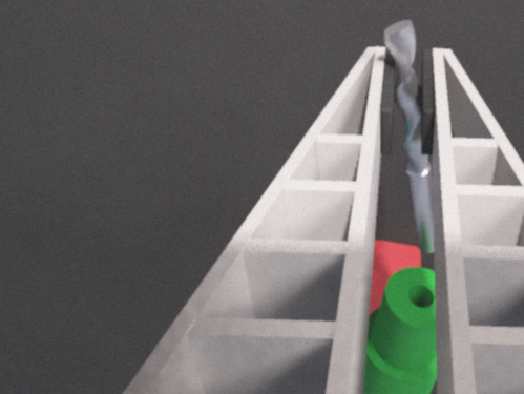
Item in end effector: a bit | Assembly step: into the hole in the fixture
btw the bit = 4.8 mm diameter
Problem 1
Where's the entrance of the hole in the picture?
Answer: (421, 296)
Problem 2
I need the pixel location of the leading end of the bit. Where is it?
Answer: (428, 244)
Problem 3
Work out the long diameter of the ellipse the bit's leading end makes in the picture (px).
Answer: 18 px
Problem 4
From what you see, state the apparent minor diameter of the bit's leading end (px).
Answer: 16 px
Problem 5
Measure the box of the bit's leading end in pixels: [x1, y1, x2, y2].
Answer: [419, 236, 437, 252]
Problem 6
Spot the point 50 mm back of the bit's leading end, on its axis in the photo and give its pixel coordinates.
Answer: (402, 59)
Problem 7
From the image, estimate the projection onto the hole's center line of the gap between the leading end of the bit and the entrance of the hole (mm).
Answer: 7.4 mm
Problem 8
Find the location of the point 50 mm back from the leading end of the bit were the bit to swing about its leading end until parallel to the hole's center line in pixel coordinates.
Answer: (500, 39)
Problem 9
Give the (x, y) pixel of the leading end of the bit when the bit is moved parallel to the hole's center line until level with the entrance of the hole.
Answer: (420, 267)
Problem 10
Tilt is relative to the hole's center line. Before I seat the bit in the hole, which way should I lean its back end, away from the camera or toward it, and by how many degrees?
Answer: Away from the camera, by 14 degrees.
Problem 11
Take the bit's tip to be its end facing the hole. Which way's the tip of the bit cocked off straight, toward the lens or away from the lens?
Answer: Away
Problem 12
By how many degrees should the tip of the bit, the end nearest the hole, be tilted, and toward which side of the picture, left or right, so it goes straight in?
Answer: 15° to the left
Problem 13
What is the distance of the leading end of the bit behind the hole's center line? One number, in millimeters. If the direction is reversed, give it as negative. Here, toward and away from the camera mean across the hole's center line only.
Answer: 7.0
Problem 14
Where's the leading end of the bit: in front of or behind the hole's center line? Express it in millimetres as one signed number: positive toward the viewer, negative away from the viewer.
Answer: -7.0
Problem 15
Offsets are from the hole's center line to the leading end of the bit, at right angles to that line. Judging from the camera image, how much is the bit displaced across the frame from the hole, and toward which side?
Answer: 2.2 mm toward the left
